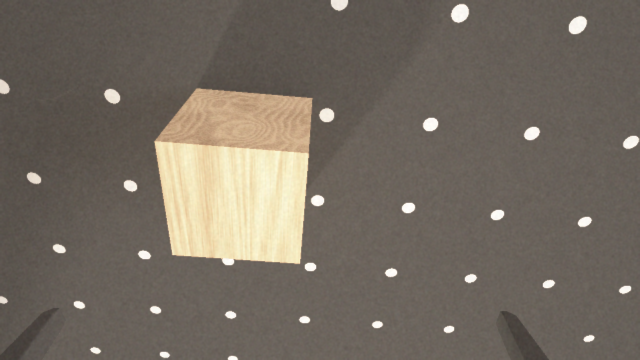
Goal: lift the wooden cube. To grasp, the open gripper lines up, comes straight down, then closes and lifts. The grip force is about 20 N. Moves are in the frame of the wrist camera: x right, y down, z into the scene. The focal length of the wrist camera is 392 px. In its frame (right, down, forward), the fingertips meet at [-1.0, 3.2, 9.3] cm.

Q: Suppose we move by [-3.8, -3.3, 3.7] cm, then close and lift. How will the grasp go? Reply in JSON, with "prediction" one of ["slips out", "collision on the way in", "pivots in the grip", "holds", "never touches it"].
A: {"prediction": "holds"}

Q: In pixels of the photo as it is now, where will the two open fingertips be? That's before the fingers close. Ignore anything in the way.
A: [21, 177] and [331, 178]
